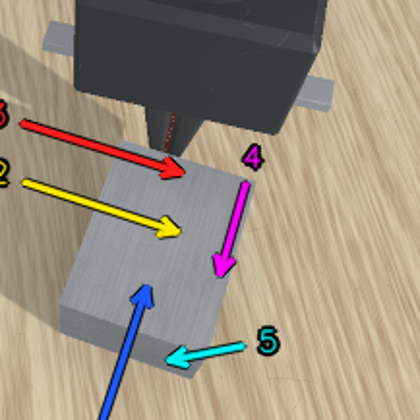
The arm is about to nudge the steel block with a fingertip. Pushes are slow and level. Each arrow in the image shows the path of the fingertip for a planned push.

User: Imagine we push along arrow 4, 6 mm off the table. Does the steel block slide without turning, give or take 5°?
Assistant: No.

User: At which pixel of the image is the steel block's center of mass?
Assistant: [156, 258]

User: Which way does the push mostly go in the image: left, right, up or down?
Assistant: down
